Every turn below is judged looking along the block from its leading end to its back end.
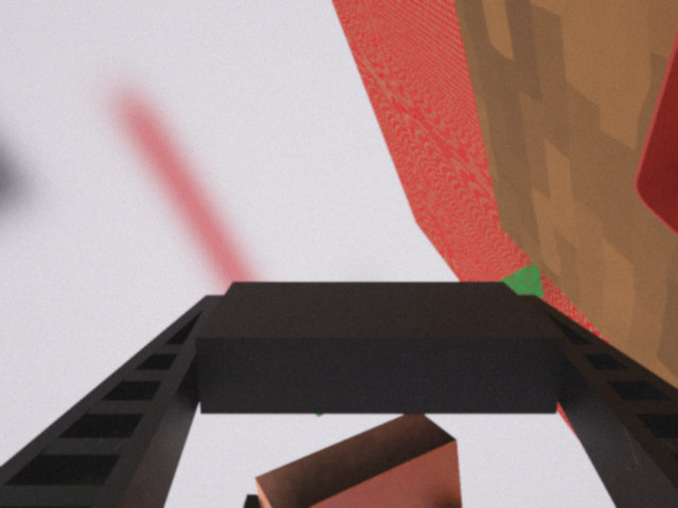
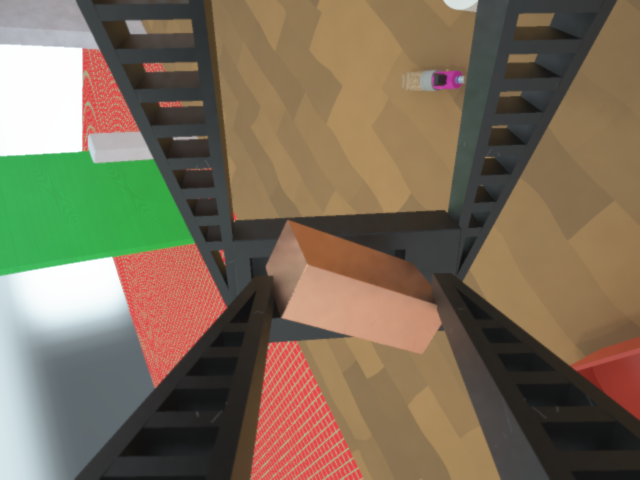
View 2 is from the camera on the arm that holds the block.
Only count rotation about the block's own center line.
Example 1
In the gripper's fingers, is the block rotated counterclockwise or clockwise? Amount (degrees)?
27° counterclockwise
